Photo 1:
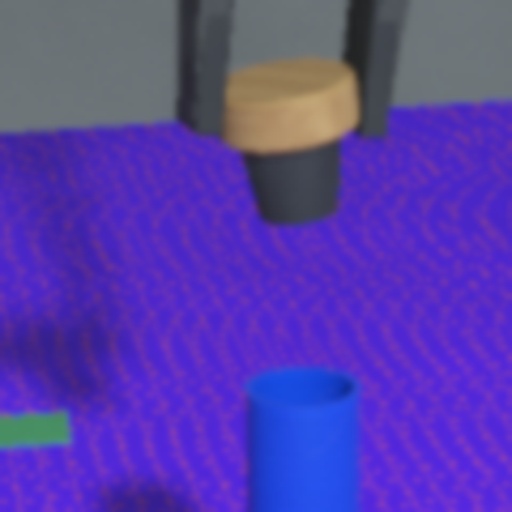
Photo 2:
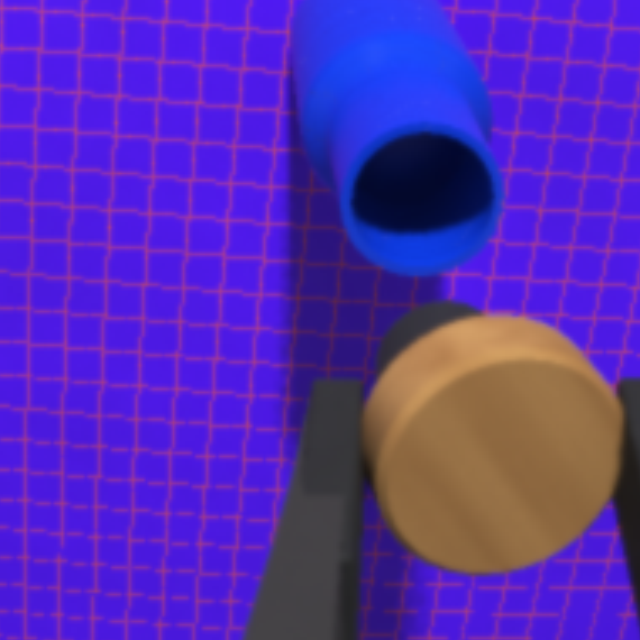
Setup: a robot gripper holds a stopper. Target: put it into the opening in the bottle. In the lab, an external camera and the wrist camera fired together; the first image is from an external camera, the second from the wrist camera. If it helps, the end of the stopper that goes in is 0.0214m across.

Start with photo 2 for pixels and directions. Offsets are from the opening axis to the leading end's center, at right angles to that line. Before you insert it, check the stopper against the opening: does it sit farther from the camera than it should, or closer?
Farther

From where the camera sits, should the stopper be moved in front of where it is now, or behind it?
in front

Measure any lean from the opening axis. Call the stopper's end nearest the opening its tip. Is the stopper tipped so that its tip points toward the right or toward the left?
Its tip points toward the left.

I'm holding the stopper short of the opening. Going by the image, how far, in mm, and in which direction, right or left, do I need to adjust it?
4 mm, right
